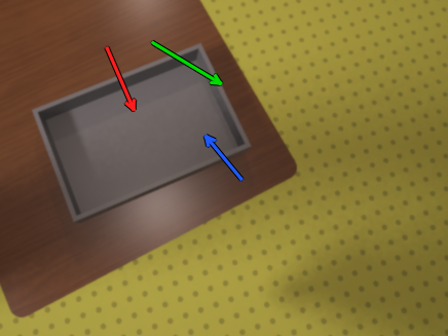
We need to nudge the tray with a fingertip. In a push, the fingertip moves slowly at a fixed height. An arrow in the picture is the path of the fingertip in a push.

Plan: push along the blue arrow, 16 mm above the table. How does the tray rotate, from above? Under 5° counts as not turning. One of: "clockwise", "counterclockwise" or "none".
counterclockwise
